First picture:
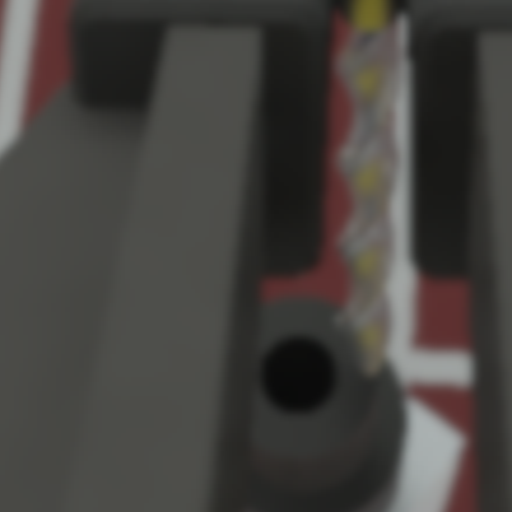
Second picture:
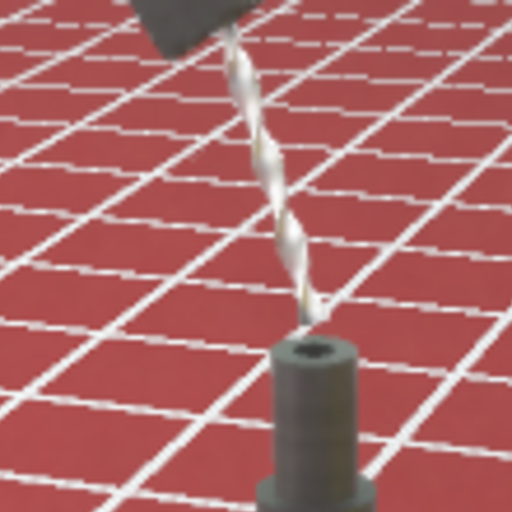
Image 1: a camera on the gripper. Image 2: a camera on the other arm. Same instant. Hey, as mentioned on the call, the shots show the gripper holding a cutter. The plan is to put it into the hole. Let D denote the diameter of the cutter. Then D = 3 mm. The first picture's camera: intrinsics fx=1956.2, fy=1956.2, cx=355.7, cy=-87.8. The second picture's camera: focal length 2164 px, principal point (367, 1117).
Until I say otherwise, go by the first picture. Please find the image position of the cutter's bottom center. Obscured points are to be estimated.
(363, 350)
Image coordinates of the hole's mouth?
(298, 374)
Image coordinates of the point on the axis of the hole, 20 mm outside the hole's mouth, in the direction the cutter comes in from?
(285, 291)
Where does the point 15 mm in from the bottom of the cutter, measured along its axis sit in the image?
(366, 199)
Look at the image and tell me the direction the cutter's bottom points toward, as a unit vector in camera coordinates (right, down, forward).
[-0.01, 0.66, 0.75]
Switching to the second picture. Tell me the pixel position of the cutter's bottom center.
(314, 322)
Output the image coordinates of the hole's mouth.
(313, 350)
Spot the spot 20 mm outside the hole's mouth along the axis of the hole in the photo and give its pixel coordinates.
(311, 139)
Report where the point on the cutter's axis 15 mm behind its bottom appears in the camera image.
(269, 170)
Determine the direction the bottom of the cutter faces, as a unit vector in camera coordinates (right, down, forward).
[0.28, 0.81, 0.52]
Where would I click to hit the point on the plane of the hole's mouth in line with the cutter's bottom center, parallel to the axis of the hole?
(314, 338)
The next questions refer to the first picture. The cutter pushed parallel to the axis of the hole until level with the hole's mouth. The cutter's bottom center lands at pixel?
(363, 356)
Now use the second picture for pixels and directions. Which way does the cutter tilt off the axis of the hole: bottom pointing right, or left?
right
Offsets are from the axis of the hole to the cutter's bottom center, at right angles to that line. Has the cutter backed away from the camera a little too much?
Yes
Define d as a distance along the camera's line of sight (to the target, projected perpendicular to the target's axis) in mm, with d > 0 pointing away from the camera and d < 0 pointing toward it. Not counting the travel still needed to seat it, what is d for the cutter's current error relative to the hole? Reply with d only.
3.7
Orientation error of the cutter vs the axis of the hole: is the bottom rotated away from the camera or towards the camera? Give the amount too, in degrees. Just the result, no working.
5.4 deg towards
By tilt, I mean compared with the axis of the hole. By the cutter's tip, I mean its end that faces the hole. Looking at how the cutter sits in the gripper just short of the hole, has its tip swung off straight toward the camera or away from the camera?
Its tip has swung 5.4° toward the camera.
